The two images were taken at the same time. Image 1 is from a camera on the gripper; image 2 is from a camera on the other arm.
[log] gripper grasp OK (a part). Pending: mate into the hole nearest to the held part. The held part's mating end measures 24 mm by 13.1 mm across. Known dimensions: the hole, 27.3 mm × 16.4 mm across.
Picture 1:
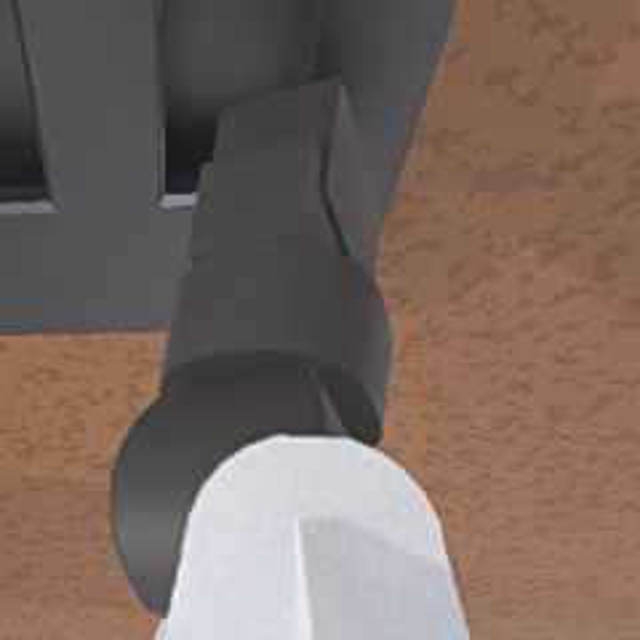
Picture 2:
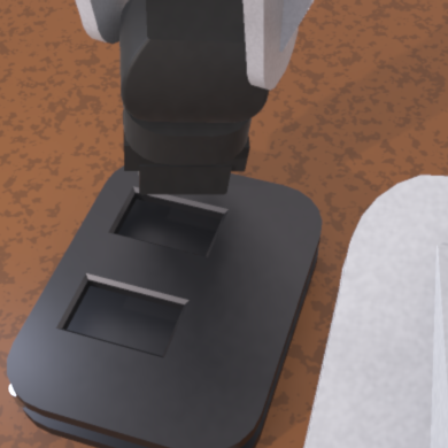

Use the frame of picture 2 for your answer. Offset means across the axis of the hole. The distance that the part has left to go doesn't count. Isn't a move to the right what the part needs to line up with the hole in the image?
No

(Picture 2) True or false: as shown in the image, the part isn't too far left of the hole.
True

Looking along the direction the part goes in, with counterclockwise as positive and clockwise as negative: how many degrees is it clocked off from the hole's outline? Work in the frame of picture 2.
23°

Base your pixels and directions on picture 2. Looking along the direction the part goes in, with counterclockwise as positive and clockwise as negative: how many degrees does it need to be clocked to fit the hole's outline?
-23°

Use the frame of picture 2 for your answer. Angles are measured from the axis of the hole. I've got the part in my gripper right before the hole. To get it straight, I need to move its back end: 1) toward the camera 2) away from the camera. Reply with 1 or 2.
2

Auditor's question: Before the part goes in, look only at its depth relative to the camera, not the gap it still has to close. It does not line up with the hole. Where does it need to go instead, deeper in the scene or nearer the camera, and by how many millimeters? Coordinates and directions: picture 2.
Nearer the camera, 8.1 mm

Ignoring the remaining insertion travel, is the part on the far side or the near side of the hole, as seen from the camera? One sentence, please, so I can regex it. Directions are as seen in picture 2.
It is on the far side.

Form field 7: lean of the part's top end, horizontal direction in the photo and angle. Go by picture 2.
Right, 6°

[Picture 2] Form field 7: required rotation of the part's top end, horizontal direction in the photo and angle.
Left, 6°

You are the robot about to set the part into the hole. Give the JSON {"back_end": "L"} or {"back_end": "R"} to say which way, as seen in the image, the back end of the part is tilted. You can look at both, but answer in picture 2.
{"back_end": "R"}

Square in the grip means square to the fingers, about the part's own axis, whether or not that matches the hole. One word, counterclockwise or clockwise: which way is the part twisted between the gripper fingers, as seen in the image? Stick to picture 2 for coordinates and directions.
counterclockwise

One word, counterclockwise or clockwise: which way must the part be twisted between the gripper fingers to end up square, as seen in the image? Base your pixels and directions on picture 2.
clockwise

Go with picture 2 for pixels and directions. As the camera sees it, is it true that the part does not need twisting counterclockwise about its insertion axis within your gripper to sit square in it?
Yes
